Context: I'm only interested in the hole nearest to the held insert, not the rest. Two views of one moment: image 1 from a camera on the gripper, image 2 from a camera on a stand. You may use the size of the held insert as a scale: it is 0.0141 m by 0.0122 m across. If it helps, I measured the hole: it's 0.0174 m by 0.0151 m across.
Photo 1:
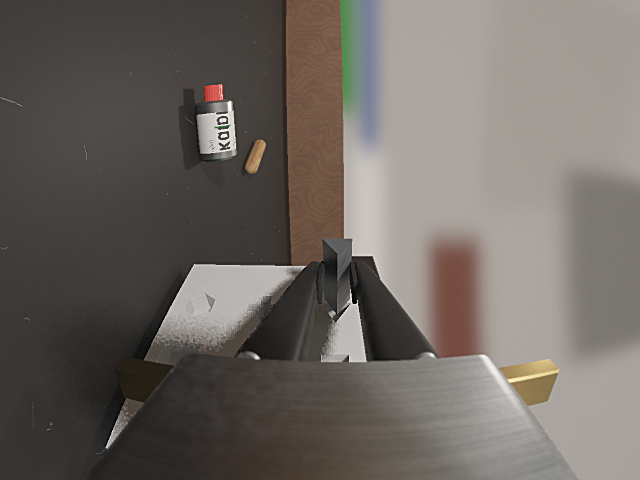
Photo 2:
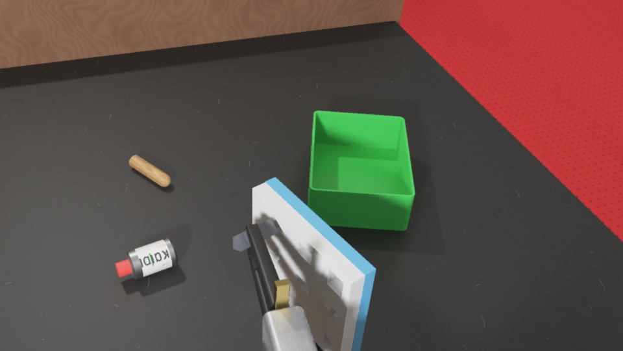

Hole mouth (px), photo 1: [335, 309]
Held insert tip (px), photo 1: [337, 303]
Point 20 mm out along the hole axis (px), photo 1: [335, 281]
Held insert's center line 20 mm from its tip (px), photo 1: [337, 275]
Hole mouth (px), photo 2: [277, 226]
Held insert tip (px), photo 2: [273, 226]
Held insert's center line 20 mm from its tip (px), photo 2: [254, 236]
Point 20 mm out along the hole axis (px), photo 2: [258, 235]
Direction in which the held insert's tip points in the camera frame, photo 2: [0.78, -0.36, 0.51]
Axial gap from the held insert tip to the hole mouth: 4 mm
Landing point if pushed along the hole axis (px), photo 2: [276, 225]
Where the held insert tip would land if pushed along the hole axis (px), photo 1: [337, 308]
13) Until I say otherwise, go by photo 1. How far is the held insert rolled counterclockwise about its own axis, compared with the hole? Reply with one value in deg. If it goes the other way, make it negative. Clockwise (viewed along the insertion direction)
0
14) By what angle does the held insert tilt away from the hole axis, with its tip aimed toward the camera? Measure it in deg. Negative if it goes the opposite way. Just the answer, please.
0
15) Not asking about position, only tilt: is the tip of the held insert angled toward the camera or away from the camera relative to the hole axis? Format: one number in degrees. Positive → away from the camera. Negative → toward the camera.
0
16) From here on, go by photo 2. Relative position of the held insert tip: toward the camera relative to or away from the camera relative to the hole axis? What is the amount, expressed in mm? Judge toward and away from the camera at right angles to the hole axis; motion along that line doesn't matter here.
0 mm
